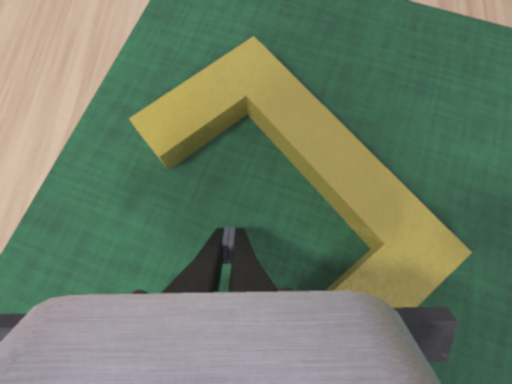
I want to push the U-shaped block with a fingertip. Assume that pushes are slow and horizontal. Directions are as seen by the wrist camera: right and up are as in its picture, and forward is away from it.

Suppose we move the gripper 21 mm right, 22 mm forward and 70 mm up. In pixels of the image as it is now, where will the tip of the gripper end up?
(277, 85)

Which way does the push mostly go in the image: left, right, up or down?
up

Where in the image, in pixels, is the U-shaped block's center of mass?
(302, 174)

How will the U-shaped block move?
It slides, and turns clockwise by about 15° (seen from above).
